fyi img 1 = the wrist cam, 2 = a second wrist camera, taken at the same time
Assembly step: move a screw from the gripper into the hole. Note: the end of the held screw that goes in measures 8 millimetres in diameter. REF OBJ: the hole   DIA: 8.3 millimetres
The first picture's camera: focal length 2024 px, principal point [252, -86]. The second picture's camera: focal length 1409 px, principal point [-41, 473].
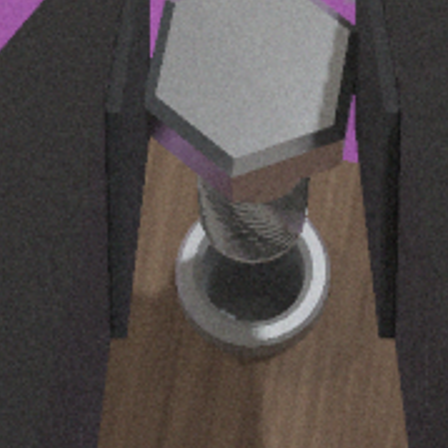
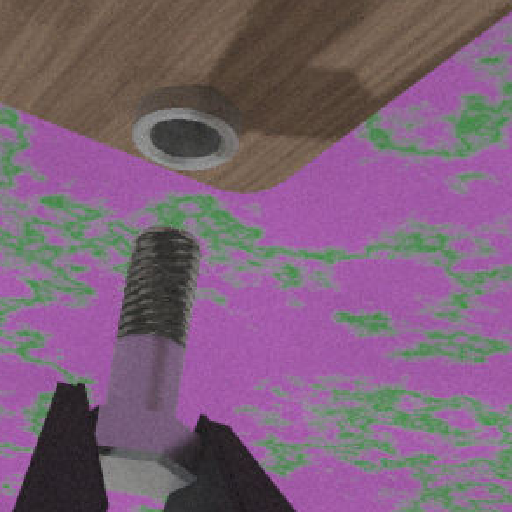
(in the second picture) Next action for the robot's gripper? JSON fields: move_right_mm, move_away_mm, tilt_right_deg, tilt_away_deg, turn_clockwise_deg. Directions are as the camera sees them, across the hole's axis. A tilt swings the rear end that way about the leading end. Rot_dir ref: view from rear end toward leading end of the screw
{"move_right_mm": 0.0, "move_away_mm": -0.1, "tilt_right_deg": 0, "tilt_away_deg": 0, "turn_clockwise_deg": 0}
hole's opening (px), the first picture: [253, 268]
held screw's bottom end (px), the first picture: [253, 213]
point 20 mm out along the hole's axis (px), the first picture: [253, 182]
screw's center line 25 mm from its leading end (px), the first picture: [253, 82]
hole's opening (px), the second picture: [184, 142]
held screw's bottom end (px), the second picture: [167, 242]
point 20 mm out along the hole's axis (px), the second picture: [158, 298]
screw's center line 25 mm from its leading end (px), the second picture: [133, 449]
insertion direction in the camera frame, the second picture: [0.19, -0.93, 0.31]
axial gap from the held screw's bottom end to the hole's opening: 13.0 mm
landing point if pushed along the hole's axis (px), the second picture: [184, 143]
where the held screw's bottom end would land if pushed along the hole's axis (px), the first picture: [253, 267]
